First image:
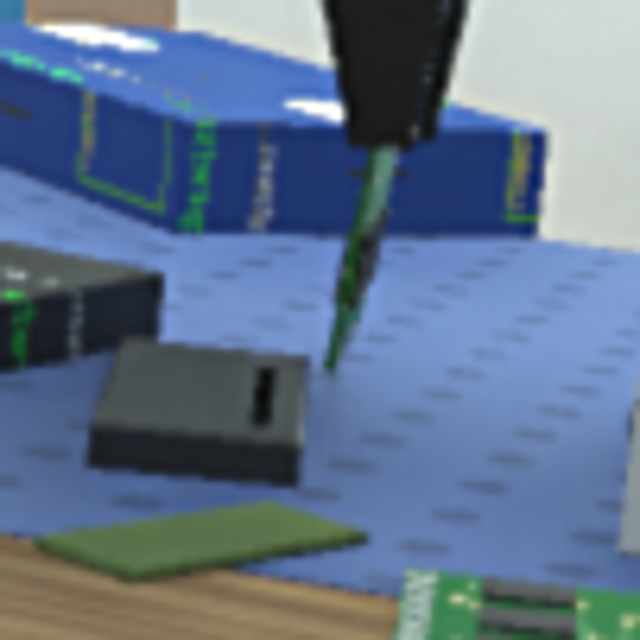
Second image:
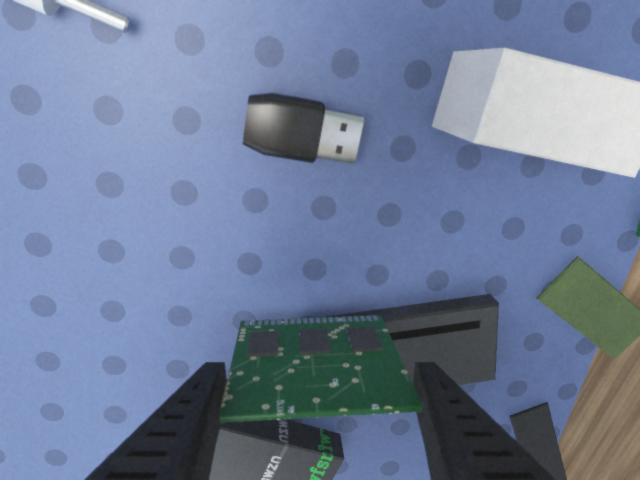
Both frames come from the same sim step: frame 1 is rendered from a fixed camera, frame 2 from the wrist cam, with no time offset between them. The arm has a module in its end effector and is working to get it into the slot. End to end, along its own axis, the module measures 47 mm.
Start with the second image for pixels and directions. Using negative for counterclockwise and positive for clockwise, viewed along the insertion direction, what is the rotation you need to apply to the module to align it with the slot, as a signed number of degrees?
-5.8°
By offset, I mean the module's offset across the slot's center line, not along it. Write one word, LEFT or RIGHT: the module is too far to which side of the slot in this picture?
LEFT
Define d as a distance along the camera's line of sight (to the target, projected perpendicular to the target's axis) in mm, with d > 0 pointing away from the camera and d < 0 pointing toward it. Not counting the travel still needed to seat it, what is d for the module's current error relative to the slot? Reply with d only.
-18.5
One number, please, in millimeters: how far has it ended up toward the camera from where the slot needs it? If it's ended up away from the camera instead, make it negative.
+18.5 mm
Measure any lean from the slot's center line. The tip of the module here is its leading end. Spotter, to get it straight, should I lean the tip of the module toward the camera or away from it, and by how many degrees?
Toward the camera, 5.9°
